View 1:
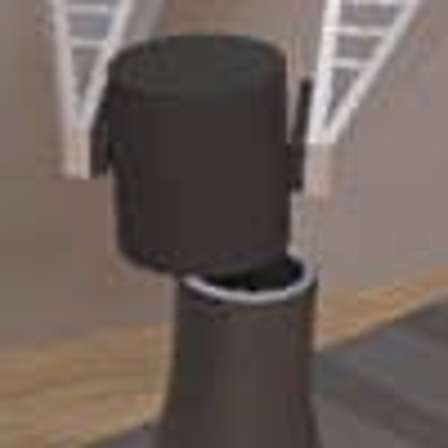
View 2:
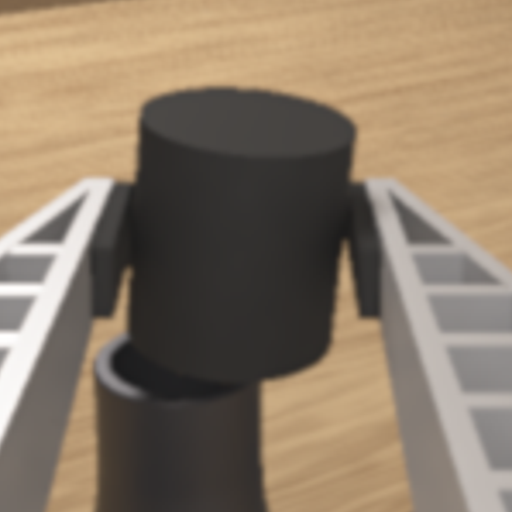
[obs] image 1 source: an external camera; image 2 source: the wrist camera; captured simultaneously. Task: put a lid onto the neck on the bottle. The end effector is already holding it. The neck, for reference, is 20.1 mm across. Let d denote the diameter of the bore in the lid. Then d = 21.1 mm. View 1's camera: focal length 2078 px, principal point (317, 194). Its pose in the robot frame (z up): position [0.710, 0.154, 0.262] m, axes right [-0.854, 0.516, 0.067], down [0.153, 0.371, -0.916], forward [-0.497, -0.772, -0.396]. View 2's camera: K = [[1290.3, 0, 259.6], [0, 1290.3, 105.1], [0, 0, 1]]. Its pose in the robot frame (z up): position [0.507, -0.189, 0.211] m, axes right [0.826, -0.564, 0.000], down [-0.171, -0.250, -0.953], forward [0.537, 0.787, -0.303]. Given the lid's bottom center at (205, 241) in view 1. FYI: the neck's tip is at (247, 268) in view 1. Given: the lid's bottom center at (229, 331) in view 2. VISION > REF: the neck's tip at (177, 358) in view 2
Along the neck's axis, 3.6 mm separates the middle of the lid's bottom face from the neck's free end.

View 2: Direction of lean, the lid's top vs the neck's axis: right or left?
Right
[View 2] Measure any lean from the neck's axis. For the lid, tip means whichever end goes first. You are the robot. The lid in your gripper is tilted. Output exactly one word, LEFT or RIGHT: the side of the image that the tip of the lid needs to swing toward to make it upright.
RIGHT
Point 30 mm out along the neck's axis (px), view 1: (258, 67)
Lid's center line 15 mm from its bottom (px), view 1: (200, 141)
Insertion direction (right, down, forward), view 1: [-0.07, 0.92, 0.40]
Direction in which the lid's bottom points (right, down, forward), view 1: [0.02, 0.92, 0.39]
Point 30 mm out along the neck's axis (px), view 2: (172, 117)
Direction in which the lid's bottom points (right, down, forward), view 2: [-0.09, 0.95, 0.30]
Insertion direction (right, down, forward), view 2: [0.00, 0.95, 0.30]
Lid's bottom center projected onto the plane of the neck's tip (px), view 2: (229, 359)
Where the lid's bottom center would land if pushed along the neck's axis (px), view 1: (203, 264)
